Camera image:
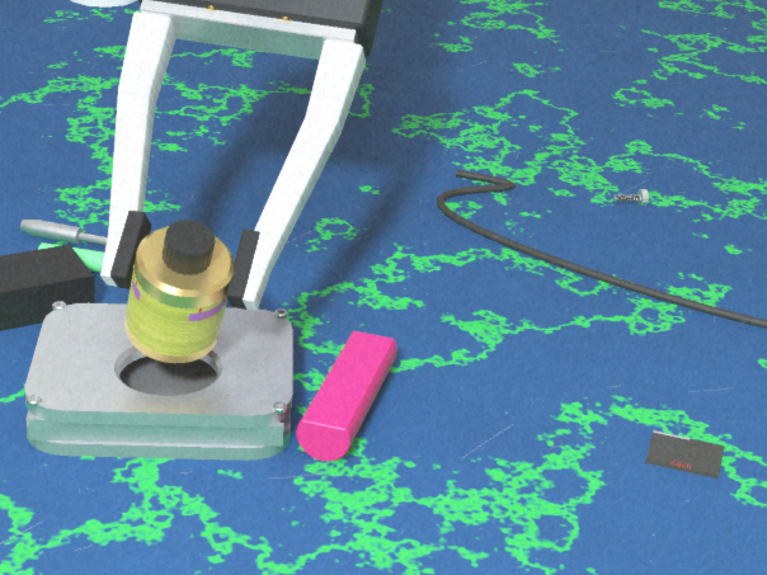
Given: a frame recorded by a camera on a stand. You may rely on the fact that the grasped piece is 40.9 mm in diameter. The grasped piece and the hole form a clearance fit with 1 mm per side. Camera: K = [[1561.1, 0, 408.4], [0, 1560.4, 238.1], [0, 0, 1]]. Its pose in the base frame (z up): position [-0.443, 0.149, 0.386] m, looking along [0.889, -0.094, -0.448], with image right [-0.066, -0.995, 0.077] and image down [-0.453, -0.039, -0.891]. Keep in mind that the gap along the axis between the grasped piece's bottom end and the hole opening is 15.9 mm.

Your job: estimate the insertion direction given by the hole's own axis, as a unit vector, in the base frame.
[0.00, 0.00, -1.00]
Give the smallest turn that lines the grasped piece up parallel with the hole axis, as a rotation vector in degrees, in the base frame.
[-9, 18, 0]
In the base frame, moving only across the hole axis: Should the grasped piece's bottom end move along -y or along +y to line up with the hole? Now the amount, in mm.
+y, 0.8 mm
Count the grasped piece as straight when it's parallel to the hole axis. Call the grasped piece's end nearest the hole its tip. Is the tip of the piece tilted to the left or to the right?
The tip is tilted to the left.
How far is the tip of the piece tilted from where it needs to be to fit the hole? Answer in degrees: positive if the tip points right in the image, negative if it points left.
-7°
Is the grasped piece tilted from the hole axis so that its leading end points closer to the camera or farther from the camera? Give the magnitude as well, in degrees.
Farther, 18 deg
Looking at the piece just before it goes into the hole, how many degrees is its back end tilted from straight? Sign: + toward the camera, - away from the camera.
+18°
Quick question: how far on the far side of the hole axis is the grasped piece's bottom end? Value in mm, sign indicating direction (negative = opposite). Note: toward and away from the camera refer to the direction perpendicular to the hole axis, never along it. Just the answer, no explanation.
4.4
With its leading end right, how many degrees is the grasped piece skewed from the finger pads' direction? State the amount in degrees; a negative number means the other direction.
-13
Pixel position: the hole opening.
[168, 366]
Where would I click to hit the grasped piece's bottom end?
[171, 330]
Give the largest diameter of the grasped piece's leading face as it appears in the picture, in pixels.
85 px
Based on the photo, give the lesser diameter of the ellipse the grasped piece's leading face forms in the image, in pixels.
63 px
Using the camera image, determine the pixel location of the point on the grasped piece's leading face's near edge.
[169, 362]
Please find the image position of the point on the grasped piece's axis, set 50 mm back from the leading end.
[187, 250]
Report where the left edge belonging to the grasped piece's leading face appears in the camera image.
[128, 326]
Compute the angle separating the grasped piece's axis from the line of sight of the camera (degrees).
42 deg
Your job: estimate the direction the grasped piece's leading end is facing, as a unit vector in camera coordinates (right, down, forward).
[-0.24, 0.70, 0.68]
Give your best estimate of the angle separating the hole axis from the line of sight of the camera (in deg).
58 deg
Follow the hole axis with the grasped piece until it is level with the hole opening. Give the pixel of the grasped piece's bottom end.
[171, 361]
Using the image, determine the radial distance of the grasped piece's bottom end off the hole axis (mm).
4.6 mm
